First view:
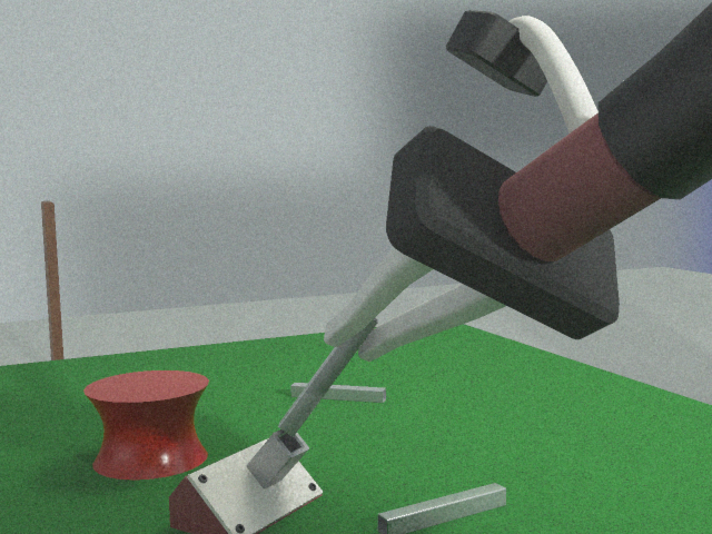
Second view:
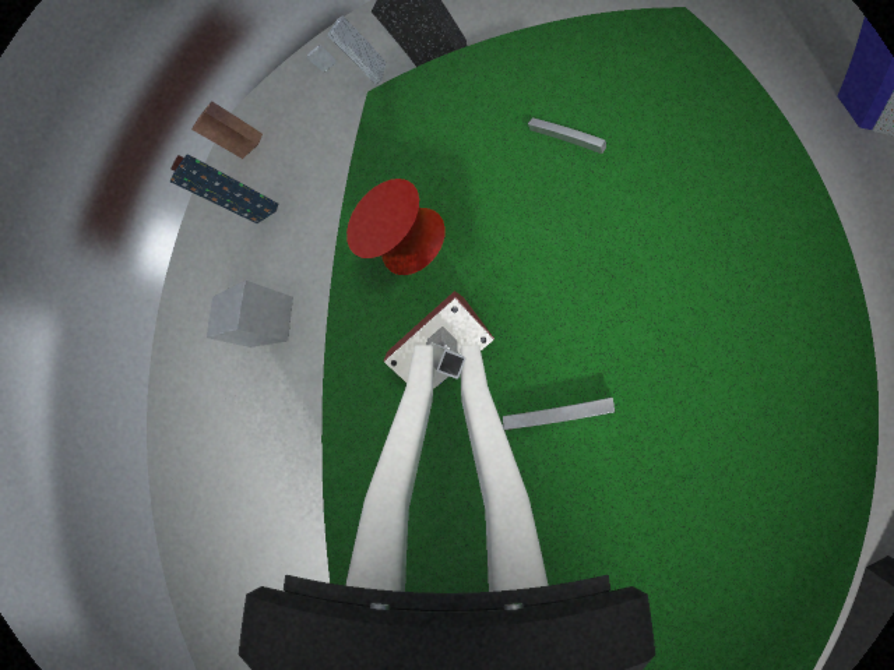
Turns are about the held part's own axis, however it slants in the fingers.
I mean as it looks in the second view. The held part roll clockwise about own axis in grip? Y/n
Yes
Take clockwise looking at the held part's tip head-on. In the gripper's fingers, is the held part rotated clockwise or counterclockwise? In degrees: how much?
Counterclockwise, 21 degrees
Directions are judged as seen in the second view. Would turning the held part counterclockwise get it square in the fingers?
Yes
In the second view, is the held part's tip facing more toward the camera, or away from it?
Away
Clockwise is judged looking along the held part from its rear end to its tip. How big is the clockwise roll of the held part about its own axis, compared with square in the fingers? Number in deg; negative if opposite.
21
